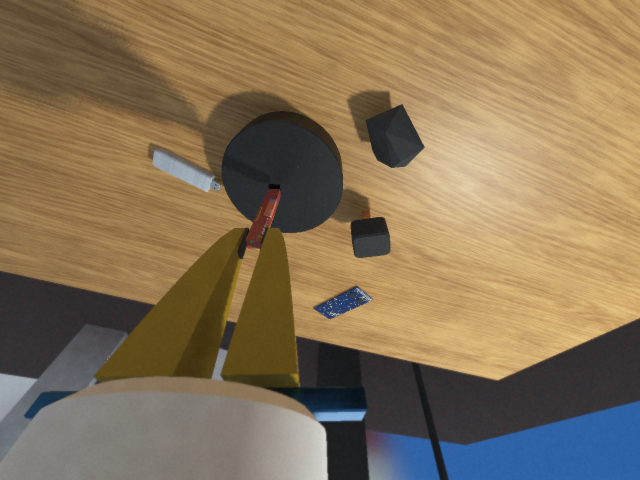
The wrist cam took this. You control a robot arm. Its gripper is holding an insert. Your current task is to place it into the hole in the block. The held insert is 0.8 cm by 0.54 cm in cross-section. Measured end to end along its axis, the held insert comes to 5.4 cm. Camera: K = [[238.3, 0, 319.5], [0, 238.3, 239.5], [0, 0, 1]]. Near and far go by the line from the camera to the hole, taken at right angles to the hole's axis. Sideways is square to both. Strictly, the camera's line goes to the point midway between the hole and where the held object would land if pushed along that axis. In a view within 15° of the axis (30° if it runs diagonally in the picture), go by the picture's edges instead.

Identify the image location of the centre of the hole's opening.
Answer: (274, 188)

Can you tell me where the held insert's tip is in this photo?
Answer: (274, 192)

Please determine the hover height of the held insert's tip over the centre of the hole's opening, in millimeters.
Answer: 10 mm

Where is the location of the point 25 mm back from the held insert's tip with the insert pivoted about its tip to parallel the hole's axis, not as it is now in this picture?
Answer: (266, 213)

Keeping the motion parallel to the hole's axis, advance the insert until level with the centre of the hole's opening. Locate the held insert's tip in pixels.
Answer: (277, 185)

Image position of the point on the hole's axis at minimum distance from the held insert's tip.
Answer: (271, 195)

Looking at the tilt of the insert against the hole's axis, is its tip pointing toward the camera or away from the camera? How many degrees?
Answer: 0°

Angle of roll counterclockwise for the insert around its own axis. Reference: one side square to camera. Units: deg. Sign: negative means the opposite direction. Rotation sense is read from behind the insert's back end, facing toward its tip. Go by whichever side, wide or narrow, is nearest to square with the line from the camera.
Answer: 24

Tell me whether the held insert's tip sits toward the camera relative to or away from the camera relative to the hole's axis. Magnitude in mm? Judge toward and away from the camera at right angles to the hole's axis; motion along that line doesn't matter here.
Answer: toward, 3 mm
